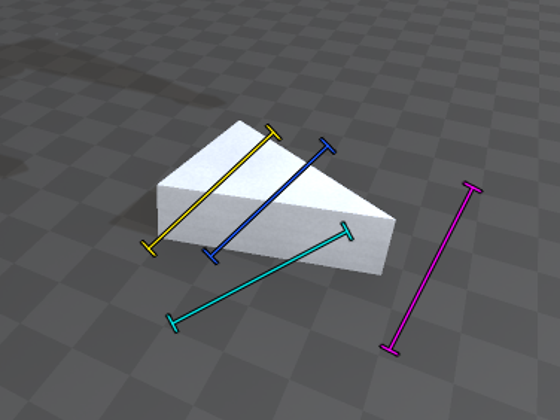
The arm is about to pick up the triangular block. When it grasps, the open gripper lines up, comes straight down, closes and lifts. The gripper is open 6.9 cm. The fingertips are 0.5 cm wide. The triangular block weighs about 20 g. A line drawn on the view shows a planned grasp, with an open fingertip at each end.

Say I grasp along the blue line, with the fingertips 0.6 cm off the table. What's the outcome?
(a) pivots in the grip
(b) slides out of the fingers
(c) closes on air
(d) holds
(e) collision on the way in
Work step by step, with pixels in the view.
Open fingertips: [210, 256] and [327, 145]
Way in: clear.
The fingers overlap it by 1.2 cm from their tips.
Width at the pads: 2.9 cm
Once gripped, the pads press on it about 20° from head-on.
Weight: about 20 g
Center of mass: [256, 197], 0.2 cm horizontally from the middle of where it's gripped
The pads can hold that.
Answer: d
